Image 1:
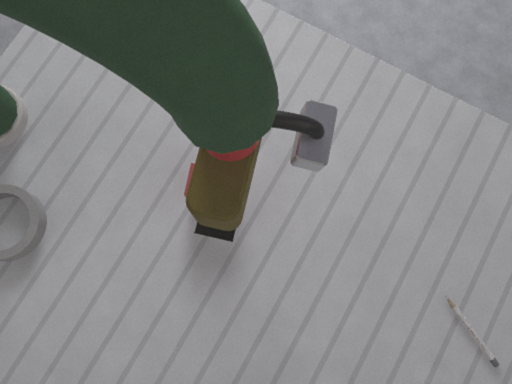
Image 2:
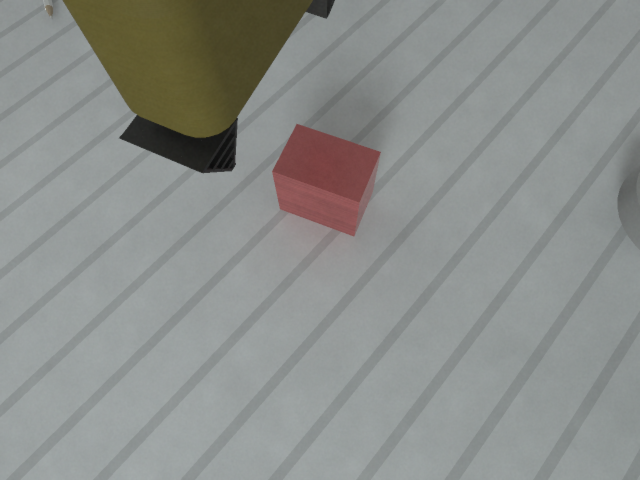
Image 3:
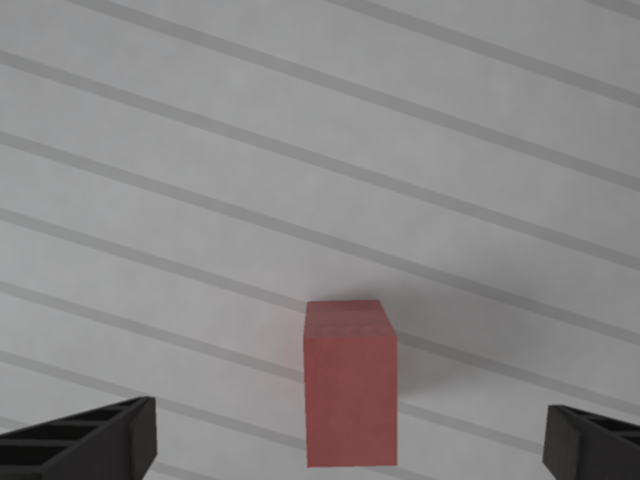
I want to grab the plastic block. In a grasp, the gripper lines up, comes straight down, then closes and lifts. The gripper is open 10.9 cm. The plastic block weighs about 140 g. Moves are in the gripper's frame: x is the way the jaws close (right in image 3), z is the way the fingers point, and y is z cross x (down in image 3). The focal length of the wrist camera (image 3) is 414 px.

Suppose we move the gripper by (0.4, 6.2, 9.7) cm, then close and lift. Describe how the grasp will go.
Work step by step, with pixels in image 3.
Open fingertips: (240, 427) and (444, 431)
Their height above the table: 3.1 cm
Way in: clear.
The fingers overlap it by 2.7 cm from their tips.
Width at the pads: 4.1 cm
Once gripped, the pads press on it head-on.
Weight: about 140 g
Center of mass: (347, 374), 2.9 cm horizontally from the middle of where it's gripped
The pads can hold that.
Answer: It's held firmly, and lifts cleanly.
